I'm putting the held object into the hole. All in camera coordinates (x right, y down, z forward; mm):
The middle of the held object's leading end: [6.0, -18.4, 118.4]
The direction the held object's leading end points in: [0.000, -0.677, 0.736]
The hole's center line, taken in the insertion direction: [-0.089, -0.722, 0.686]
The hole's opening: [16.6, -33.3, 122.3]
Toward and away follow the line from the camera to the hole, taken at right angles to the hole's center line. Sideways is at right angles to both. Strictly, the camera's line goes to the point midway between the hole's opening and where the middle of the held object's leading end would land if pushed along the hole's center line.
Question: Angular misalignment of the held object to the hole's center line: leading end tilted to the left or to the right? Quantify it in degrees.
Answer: right, 3.8°
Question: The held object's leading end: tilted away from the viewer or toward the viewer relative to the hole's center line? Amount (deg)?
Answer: away, 5.1°
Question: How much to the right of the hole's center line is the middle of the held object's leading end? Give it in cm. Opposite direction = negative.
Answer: -1.34
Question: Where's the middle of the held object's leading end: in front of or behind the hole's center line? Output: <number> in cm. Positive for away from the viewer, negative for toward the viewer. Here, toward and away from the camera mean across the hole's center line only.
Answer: 0.38
